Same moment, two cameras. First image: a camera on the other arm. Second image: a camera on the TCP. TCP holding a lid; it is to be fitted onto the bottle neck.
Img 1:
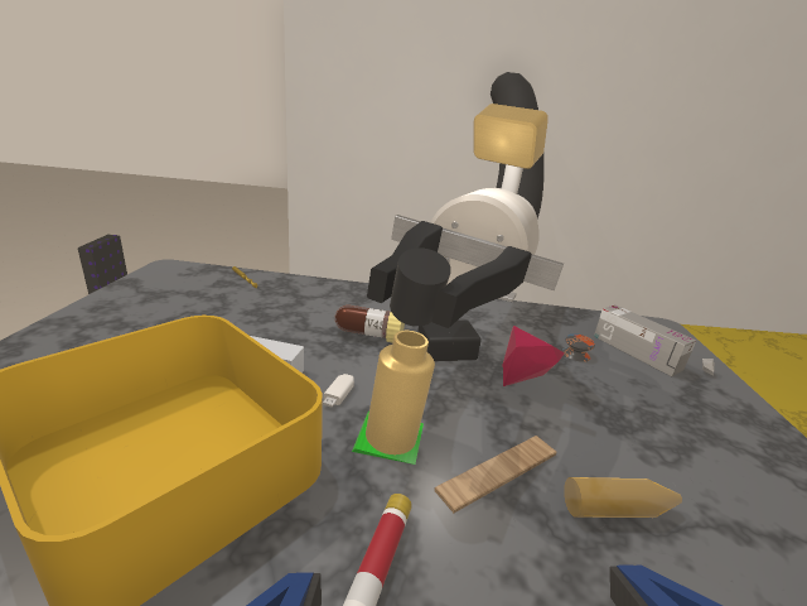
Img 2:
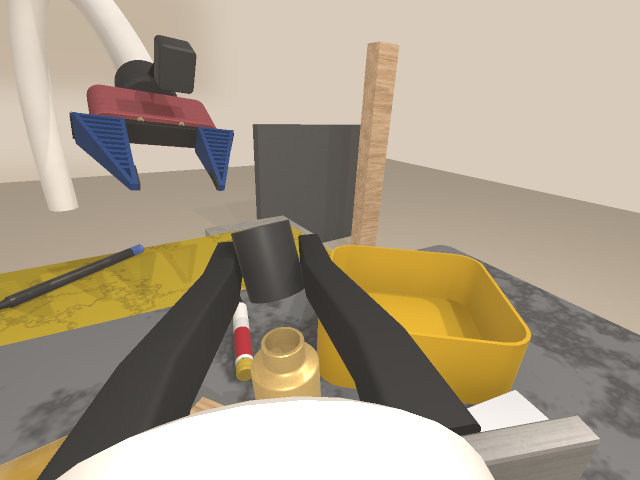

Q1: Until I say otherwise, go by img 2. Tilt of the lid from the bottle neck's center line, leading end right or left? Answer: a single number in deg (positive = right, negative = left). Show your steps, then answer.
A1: Leading end at x=278, y=292
30 mm back along its center line: x=261, y=229
If it were straight, that would be at x=271, y=233
The difference has a component of 10.0 px left
At about 2.34 px/mm, that's 10.0 / 2.34 = 4.3 mm
Its tail end leans asin(4.3 / 30) = 8° that way, so its leading end points right
Answer: 8
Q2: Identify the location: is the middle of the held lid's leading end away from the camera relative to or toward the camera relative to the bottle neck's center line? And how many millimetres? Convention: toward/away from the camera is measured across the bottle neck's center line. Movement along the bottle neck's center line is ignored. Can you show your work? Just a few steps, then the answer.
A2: Img 2: leading end at x=278, y=292, bottle neck at x=282, y=340
Img 1: leading end at x=413, y=307, bottle neck at x=411, y=338
Let g be the gap along the axis, d the offset away from img 2's camera, and s the offset to the right in img 2
s ≈ 0.4 mm
In img 2 it looks 21.3 mm out along the axis: 0.75 g + 0.66 d = 21.3
In img 1 it looks 16.8 mm out along the axis: 0.87 g - 0.47 d + 0.14 s = 16.8
Solving: g = 22.7 mm, d = 6.4 mm
Answer: 6.4 mm away
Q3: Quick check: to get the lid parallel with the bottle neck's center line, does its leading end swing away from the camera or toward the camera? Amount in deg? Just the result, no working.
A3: 20 degrees away
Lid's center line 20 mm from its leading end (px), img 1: x=420, y=282
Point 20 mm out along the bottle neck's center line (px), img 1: x=417, y=308
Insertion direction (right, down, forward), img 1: [-0.17, 0.89, 0.43]
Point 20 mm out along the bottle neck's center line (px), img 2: x=278, y=306
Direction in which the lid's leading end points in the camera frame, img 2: [0.23, 0.96, 0.13]
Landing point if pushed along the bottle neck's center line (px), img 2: x=282, y=331
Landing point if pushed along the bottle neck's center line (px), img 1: x=406, y=343
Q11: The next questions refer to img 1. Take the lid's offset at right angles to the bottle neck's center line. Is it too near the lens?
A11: Yes
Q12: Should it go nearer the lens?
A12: No
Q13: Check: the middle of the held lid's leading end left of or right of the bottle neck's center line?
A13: Left
